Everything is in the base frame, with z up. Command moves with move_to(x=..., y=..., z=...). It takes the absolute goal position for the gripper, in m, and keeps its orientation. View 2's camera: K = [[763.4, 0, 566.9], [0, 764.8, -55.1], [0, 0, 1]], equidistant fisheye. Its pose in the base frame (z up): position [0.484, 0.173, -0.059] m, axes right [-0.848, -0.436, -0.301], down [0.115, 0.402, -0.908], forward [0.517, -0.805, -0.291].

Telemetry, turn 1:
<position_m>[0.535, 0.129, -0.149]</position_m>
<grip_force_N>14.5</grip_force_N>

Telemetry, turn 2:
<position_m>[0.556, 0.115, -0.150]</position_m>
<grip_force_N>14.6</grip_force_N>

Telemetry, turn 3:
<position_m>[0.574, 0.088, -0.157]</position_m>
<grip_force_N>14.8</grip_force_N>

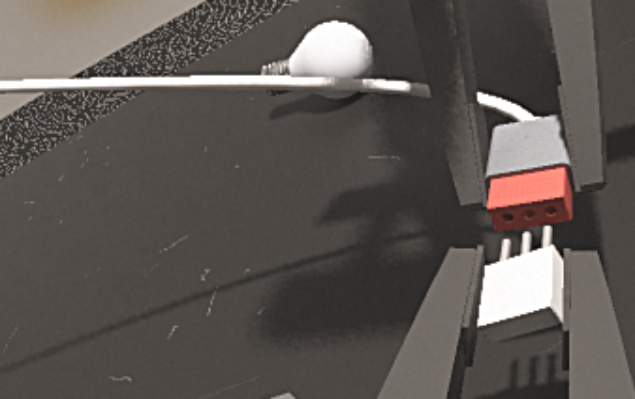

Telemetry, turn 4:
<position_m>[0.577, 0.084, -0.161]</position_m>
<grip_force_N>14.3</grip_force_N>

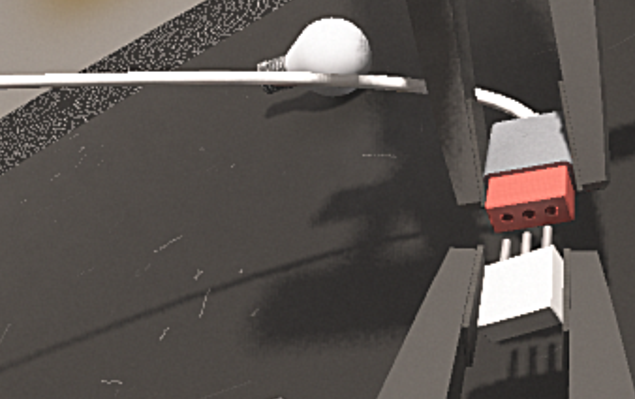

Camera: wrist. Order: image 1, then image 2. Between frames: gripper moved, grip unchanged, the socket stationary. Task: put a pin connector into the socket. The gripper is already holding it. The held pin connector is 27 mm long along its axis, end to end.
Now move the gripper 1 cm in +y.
move_to(x=0.577, y=0.094, z=-0.161)
